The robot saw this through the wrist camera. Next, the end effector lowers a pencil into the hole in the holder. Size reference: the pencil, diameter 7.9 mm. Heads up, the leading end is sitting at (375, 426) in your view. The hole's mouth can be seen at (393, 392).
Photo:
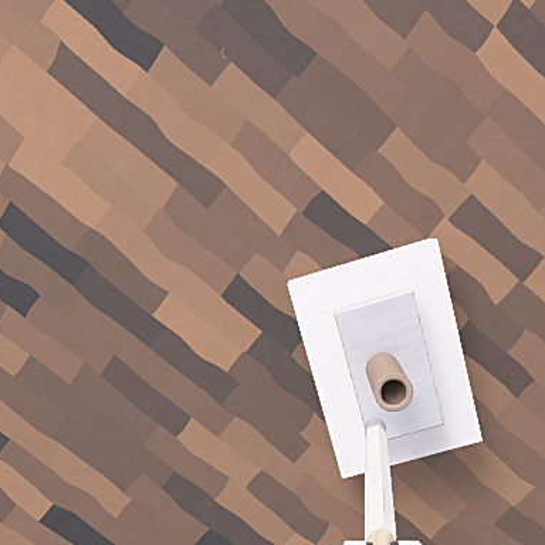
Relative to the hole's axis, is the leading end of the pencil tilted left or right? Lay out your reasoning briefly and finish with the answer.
Leading end at (375, 426)
50 mm back along its center line: (376, 464)
If it were straight, that would be at (386, 463)
The difference has a component of 9.2 px left
At about 3.2 px/mm, that's 9.2 / 3.2 = 2.9 mm
Its rear end leans asin(2.9 / 50) = 3° that way, so its leading end points right
Final answer: right
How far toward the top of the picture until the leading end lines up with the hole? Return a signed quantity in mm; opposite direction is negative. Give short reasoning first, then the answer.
Leading end at (375, 426), hole at (393, 392)
Gap along the axis ≈ 1.2 mm
Pushed straight in, it lands at (374, 426)
Its miss has a component of 33.5 px toward the bottom of the picture
Scale that way ≈ 2.67 px/mm
Offset = 33.5 / 2.67 = 12.5 mm
Final answer: 12.5
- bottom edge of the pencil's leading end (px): (374, 434)
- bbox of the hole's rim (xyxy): [380, 379, 406, 405]
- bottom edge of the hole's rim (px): (393, 405)
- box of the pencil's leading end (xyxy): [367, 419, 383, 434]
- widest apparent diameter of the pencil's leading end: 16 px
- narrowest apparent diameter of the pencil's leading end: 15 px
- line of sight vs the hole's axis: 12°
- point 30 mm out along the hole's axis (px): (402, 409)
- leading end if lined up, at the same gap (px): (394, 393)
